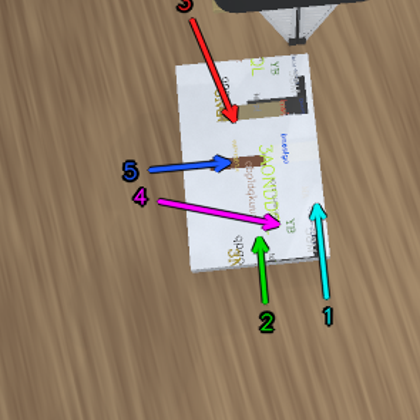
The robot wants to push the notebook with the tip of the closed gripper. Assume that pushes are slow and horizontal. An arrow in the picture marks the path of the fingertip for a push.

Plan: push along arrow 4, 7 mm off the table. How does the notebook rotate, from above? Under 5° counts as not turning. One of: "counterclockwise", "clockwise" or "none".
counterclockwise
